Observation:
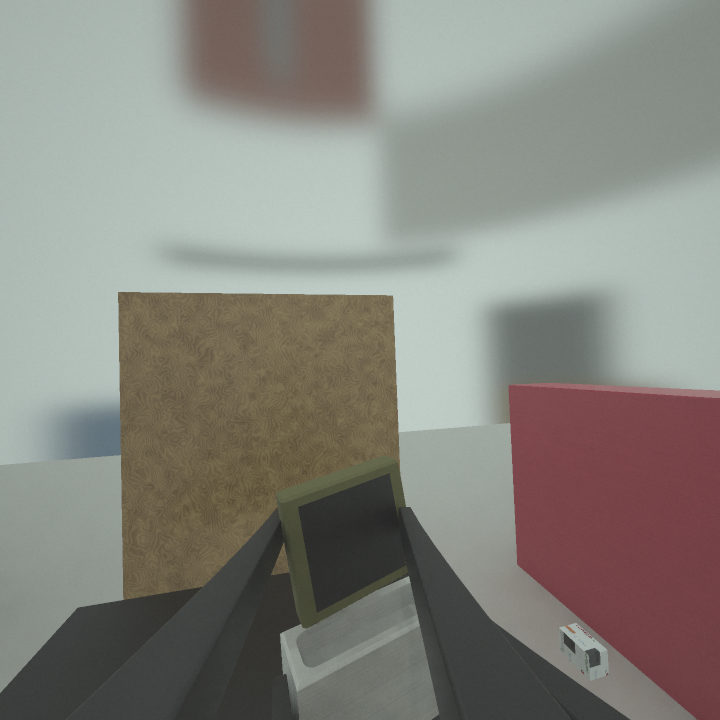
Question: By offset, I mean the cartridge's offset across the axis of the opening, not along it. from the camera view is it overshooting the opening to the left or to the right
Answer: to the left
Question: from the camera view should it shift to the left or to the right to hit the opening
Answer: to the right
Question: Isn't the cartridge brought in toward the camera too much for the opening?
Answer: No
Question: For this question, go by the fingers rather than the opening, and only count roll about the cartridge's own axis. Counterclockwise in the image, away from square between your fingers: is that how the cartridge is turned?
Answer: Yes
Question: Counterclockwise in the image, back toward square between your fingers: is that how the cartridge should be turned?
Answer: No
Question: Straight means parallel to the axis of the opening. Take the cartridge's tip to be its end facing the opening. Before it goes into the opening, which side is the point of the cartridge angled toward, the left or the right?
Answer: It's angled toward the right.
